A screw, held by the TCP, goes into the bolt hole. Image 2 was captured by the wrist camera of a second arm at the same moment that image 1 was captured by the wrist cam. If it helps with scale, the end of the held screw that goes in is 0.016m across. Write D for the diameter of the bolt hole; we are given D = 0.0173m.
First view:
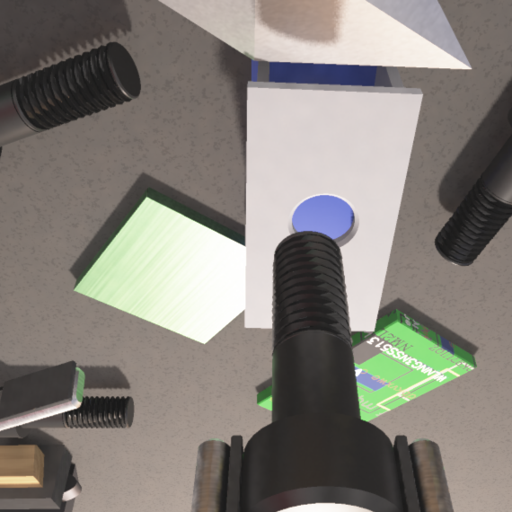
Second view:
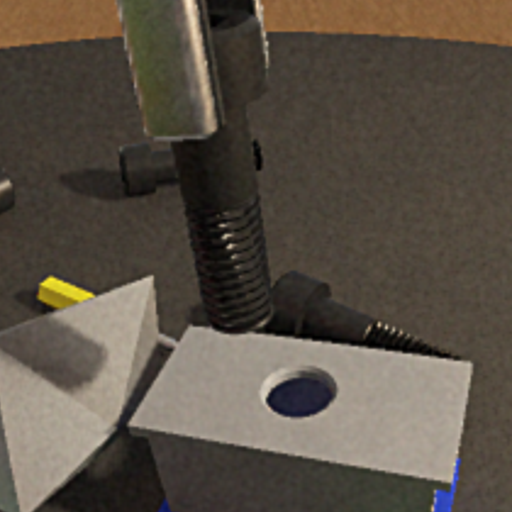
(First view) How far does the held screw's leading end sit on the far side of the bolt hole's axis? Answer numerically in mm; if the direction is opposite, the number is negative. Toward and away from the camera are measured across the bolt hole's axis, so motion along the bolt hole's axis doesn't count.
-10.9
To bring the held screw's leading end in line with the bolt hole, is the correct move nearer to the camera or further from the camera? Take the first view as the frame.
Further
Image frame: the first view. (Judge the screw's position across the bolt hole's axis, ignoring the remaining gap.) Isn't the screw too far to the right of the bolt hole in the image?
No
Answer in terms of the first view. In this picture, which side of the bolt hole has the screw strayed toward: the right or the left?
It has strayed toward the left.
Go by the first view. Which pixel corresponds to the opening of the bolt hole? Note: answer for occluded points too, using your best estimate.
(323, 223)
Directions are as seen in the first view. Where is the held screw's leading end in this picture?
(307, 256)
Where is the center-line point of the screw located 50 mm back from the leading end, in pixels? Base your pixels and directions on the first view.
(317, 445)
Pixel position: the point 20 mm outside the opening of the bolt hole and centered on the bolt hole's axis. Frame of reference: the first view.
(327, 271)
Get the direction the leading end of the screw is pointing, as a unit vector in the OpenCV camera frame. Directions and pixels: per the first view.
[0.00, -0.65, 0.76]
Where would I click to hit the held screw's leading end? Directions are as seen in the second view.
(239, 314)
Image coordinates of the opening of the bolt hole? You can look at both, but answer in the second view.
(298, 390)
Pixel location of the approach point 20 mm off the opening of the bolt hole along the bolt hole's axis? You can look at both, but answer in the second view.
(292, 327)
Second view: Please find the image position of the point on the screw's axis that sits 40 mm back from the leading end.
(213, 151)
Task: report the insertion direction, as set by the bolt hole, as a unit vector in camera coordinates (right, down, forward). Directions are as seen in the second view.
[0.16, 0.71, 0.68]
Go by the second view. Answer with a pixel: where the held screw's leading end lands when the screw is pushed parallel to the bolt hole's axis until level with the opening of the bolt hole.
(252, 401)
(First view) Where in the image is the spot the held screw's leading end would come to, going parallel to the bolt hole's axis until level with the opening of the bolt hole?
(303, 191)
